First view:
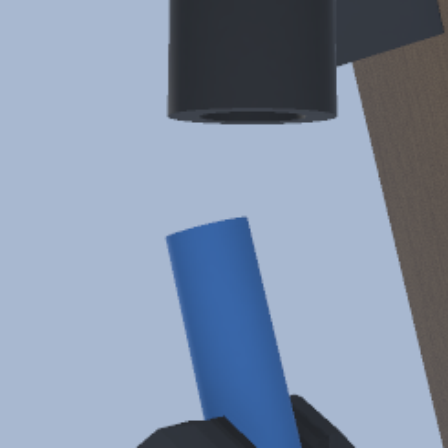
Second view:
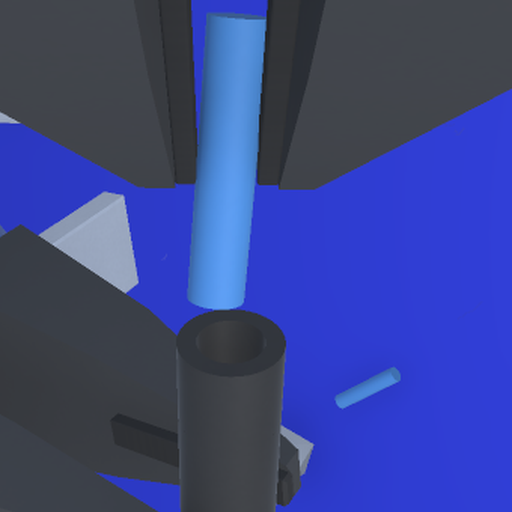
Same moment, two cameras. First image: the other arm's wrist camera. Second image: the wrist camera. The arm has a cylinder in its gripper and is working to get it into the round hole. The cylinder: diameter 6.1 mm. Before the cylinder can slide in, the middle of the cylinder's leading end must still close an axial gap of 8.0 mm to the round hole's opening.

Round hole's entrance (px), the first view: (252, 116)
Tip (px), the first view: (206, 227)
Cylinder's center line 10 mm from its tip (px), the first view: (238, 370)
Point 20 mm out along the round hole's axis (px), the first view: (252, 404)
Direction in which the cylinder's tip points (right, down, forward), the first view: [-0.24, -0.93, 0.29]
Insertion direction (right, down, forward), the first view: [0.00, -0.97, 0.24]
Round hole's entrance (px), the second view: (231, 341)
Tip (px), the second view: (215, 298)
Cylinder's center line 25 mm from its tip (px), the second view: (235, 59)
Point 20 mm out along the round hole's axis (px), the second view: (233, 186)
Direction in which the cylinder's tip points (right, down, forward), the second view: [-0.07, 0.93, 0.37]
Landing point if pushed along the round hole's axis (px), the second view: (215, 356)
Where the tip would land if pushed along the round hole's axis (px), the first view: (207, 116)
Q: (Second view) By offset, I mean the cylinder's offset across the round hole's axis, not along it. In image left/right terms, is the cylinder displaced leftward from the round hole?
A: Yes
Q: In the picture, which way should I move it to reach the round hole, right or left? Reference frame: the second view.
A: right
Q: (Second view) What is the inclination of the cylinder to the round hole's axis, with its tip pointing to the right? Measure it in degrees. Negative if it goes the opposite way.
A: -3.8
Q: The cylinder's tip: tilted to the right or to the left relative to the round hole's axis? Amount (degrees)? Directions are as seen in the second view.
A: Left, 3.8°
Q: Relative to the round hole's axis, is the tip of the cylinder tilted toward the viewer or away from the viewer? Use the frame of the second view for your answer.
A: Toward
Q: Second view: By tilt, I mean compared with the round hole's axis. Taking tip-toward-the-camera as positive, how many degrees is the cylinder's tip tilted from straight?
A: 13.6 degrees
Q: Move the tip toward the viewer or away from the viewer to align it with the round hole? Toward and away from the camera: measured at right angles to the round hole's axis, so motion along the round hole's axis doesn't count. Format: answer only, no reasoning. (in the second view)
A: Away
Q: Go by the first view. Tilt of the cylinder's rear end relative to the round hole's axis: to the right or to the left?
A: Right
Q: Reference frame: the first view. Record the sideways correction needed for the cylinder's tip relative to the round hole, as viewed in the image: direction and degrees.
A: Right, 13.5°
